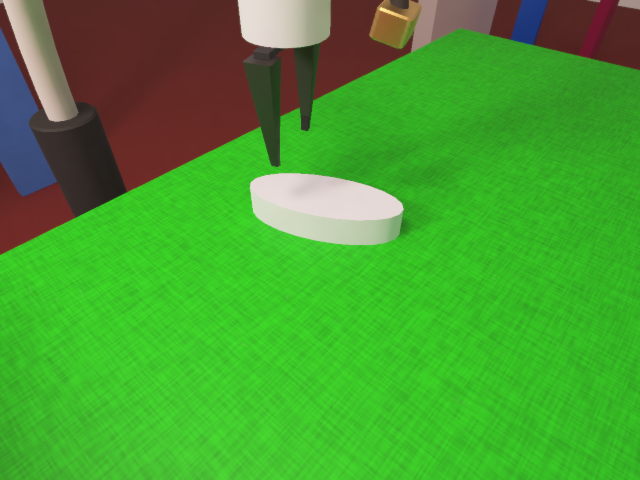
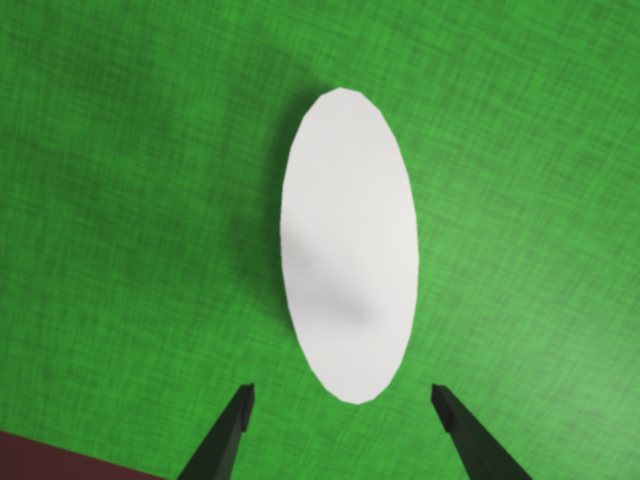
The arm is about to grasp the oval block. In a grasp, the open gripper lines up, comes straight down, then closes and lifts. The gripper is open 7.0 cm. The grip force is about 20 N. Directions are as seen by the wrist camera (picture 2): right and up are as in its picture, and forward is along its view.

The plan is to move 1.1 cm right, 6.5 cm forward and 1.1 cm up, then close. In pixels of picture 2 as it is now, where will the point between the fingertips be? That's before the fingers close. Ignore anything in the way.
(353, 321)

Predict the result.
It's held firmly, and lifts cleanly.

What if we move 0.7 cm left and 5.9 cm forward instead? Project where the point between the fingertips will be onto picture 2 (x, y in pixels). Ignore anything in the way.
(323, 343)

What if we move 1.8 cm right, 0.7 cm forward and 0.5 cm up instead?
(384, 372)

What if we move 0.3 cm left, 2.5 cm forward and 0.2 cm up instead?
(332, 362)

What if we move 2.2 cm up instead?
(343, 337)

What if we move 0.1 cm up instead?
(342, 390)

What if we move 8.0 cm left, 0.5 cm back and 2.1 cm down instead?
(132, 454)

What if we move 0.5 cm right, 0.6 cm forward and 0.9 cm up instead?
(354, 363)
